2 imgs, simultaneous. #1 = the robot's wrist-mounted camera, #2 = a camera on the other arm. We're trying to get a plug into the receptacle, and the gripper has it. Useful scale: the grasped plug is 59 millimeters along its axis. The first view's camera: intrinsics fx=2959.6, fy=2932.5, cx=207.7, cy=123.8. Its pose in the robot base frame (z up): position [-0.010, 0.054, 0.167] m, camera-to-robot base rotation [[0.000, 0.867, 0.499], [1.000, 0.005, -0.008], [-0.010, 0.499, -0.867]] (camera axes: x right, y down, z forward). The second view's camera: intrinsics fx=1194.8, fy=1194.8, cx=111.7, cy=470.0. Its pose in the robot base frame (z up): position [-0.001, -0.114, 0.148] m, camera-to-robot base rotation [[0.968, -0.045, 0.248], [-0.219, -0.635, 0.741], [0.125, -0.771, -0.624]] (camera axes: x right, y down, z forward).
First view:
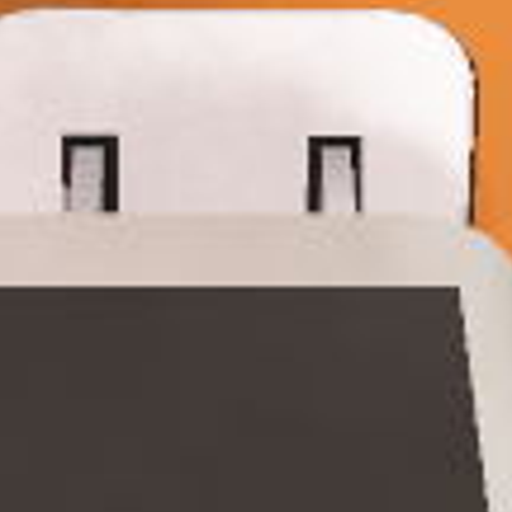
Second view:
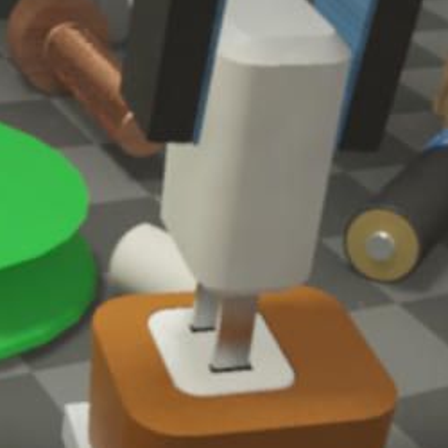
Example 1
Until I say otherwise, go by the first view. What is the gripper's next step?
It's lined up and straight, so push it straight in.
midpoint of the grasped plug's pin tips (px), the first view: (212, 197)
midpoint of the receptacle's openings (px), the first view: (212, 200)
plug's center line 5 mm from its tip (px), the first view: (211, 243)
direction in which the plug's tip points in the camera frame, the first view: [0.01, -0.44, 0.90]
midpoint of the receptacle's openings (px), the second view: (220, 346)
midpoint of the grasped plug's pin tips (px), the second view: (219, 346)
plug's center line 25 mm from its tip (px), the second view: (236, 218)
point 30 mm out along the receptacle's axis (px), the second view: (241, 191)
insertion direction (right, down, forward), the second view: [-0.05, 0.77, 0.64]
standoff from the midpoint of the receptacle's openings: 0.2 mm
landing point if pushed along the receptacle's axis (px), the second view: (218, 347)
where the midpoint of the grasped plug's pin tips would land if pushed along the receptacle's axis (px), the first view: (212, 196)

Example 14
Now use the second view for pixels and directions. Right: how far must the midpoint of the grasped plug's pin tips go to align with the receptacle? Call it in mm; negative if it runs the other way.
0.2
